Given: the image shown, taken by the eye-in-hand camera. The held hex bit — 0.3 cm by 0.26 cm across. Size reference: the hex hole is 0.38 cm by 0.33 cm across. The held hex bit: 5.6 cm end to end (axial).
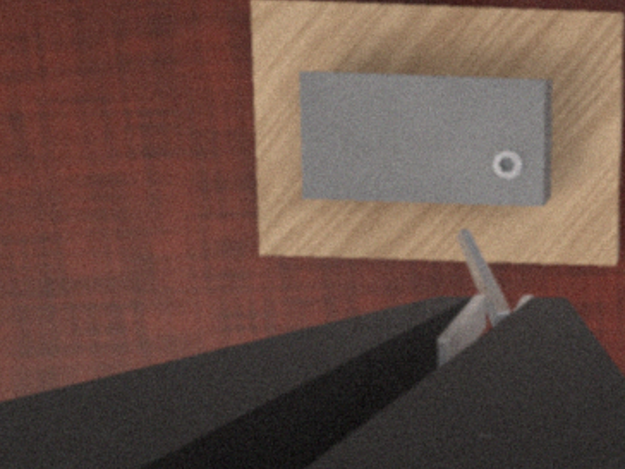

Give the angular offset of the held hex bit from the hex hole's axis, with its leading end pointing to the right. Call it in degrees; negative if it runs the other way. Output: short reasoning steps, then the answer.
Leading end at [464, 235]
50 mm back along its center line: [498, 310]
If it were straight, that would be at [370, 311]
The difference has a component of 122.6 px to the right
At about 7.76 px/mm, that's 122.6 / 7.76 = 15.8 mm
Its rear end leans asin(15.8 / 50) = 18° that way, so its leading end points to the left
Final answer: -18
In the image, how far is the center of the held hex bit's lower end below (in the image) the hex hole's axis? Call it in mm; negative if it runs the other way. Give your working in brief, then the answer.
Leading end at [464, 235], hex hole at [506, 164]
Gap along the axis ≈ 41.8 mm
Pushed straight in, it lands at [506, 201]
Its miss has a component of 36.9 px toward the bottom of the picture
Scale that way ≈ 4.18 px/mm
Offset = 36.9 / 4.18 = 8.8 mm
Final answer: 8.8
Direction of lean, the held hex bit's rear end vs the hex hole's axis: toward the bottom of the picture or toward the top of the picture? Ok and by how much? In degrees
1° down
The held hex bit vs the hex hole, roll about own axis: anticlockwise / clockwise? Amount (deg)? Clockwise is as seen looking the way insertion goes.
Hard to tell from this view: somewhere between 8° clockwise and 23° anticlockwise. I'd look again from closer, or from another side.
